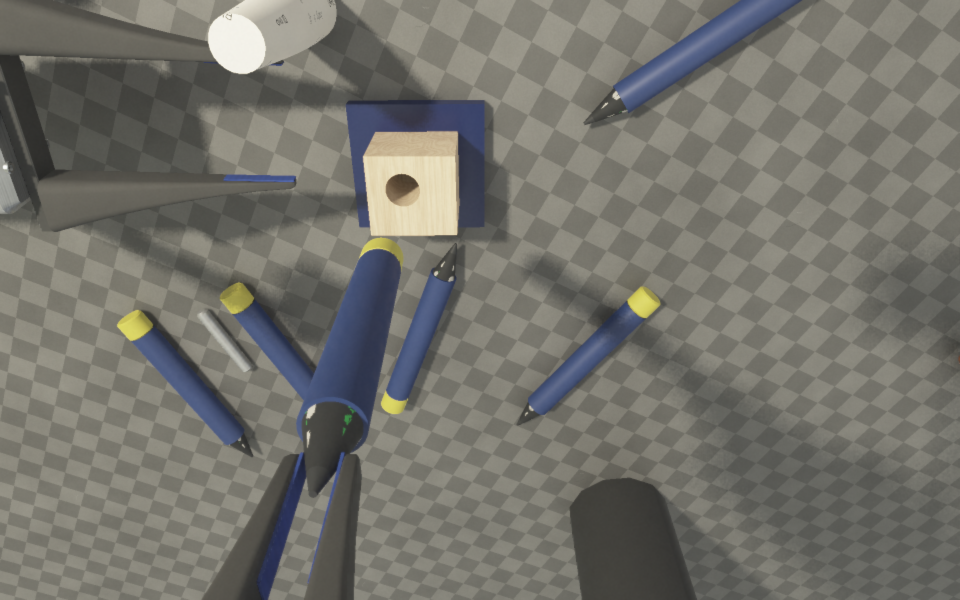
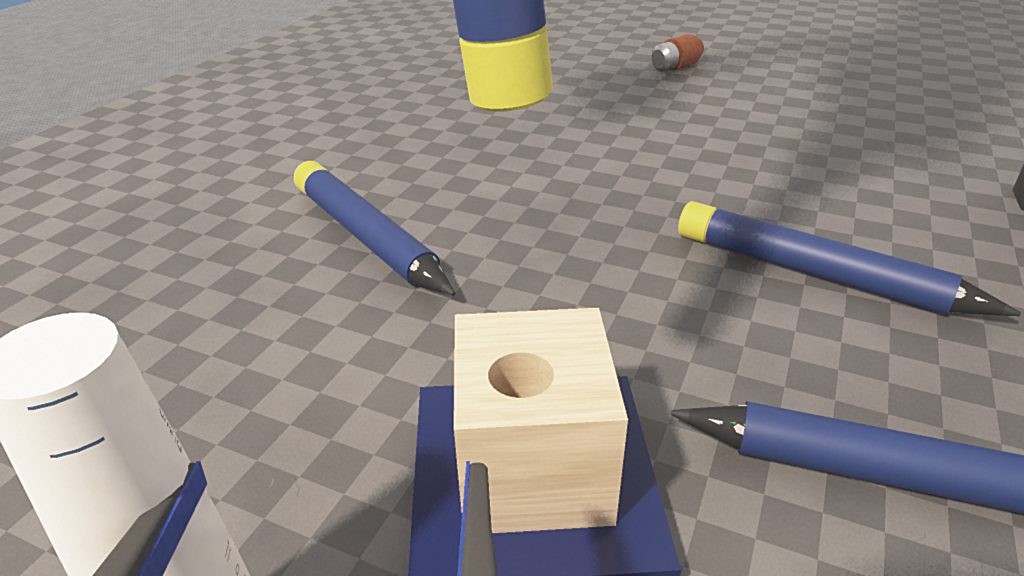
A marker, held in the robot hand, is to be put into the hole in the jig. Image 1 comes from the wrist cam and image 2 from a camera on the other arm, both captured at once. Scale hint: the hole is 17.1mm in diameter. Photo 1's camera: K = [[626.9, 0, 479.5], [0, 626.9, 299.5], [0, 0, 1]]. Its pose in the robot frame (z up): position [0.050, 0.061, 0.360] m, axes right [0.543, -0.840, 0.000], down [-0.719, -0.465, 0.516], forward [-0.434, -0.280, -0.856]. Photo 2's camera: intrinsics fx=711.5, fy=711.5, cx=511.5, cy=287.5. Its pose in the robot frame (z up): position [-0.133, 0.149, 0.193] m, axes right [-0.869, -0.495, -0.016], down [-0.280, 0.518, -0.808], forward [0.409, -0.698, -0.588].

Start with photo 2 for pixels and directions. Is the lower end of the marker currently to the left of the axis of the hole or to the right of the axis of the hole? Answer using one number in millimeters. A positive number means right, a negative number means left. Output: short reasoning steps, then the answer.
Leading end at (511, 97), hole at (520, 374)
Gap along the axis ≈ 73.9 mm
Pushed straight in, it lands at (516, 374)
Its miss has a component of 4.5 px left
Scale that way ≈ 3.88 px/mm
Offset = 4.5 / 3.88 = 1.2 mm
Answer: -1.2
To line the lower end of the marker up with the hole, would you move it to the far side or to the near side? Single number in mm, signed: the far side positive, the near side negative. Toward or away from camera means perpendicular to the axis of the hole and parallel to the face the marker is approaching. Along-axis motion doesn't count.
0.0
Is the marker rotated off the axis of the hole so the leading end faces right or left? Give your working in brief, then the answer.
Leading end at (511, 97)
10 mm back along its center line: (504, 46)
If it were straight, that would be at (511, 46)
The difference has a component of 6.2 px left
At about 5.3 px/mm, that's 6.2 / 5.3 = 1.2 mm
Its tail end leans asin(1.2 / 10) = 7° that way, so its leading end points right
Answer: Right
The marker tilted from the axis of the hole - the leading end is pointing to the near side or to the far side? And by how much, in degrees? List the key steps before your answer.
Leading end at (511, 97)
10 mm back along its center line: (504, 46)
If it were straight, that would be at (511, 46)
The difference has a component of 0.5 px to the far side
At about 1.66 px/mm, that's 0.5 / 1.66 = 0.3 mm
Its tail end leans asin(0.3 / 10) = 2° that way, so its leading end points to the near side
Answer: 2 deg to the near side
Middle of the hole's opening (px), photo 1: (402, 190)
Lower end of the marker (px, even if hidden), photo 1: (382, 256)
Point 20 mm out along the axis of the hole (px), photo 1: (398, 206)
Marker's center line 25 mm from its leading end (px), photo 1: (375, 281)
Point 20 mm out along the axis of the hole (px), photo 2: (520, 313)
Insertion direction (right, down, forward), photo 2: [0.02, 0.81, 0.59]
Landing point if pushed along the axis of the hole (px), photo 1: (402, 188)
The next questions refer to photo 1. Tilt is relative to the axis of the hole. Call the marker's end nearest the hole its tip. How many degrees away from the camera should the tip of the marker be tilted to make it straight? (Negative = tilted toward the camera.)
-7°
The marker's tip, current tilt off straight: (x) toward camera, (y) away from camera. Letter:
y
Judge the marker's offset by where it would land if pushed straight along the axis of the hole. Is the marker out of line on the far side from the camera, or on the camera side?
On the camera side, 1.1 mm.
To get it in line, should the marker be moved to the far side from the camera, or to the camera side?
To the far side from the camera, 1.1 mm.
